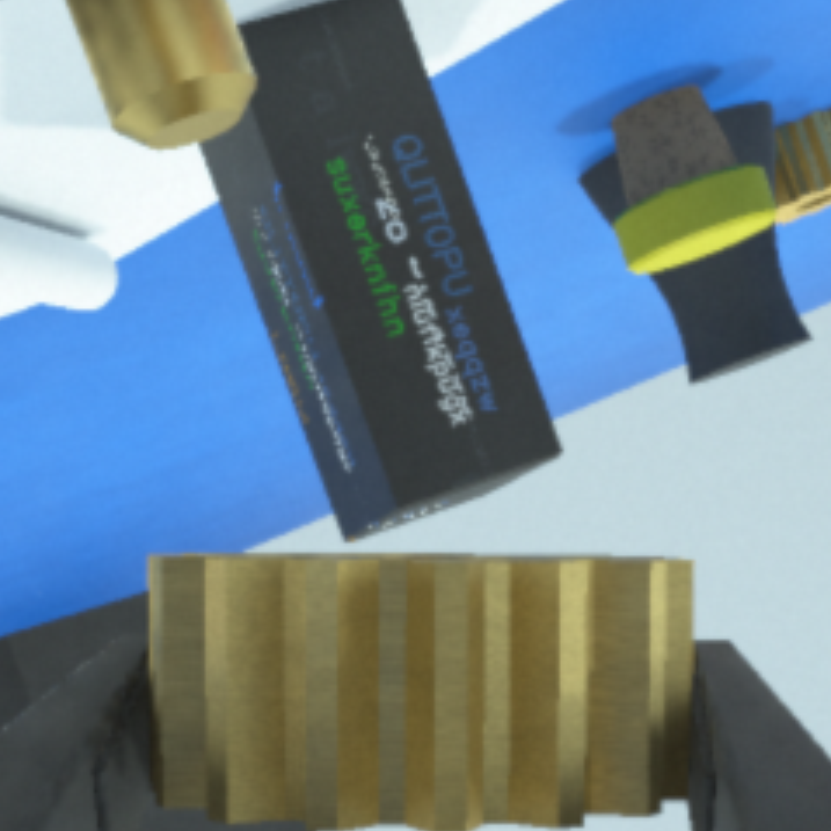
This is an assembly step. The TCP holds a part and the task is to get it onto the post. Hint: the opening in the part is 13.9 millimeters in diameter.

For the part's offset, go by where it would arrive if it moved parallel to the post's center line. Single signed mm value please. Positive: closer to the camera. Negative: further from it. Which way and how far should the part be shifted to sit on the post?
-2

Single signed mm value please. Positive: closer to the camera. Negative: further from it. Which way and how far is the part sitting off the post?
2

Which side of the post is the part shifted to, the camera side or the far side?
The camera side, 2 mm.

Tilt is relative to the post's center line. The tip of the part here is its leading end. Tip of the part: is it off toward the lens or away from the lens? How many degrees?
Toward the lens, 2.3°

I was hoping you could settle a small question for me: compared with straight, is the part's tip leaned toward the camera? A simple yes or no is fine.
Yes

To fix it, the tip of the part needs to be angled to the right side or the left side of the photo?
It needs to be angled to the left side.

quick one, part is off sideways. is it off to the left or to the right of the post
to the right

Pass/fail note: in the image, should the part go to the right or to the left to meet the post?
To the left
